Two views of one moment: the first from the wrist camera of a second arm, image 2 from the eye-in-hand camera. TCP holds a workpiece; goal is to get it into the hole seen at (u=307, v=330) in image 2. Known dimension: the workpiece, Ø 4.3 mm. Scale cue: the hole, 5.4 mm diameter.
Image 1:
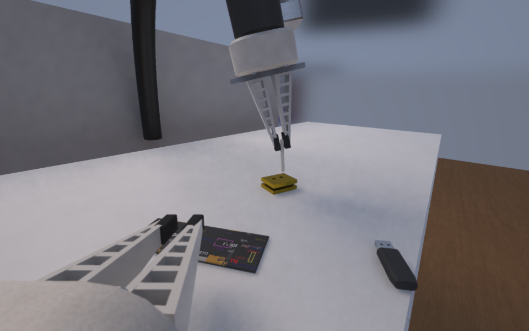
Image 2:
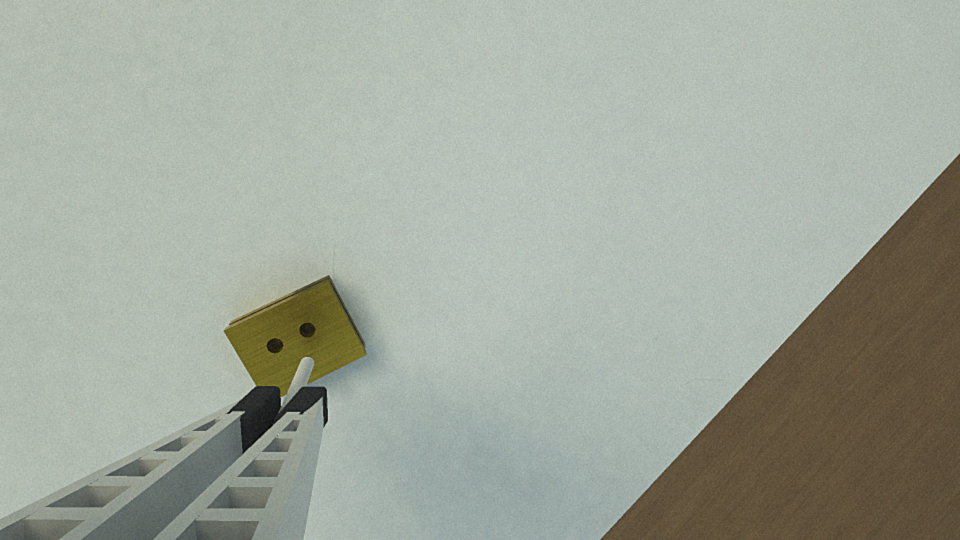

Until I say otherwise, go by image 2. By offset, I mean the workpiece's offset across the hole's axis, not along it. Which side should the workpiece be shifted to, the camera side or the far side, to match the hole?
The camera side, 7 mm.
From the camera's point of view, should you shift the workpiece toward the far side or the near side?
The near side
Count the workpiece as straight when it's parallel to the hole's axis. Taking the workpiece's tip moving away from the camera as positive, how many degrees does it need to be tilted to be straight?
6°
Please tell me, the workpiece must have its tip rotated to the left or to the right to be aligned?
To the left.
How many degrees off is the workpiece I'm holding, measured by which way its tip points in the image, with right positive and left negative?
4°
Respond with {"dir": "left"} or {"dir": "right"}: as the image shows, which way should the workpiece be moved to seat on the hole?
{"dir": "left"}
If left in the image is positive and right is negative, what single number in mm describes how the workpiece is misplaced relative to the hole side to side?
-3 mm
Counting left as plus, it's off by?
-3 mm
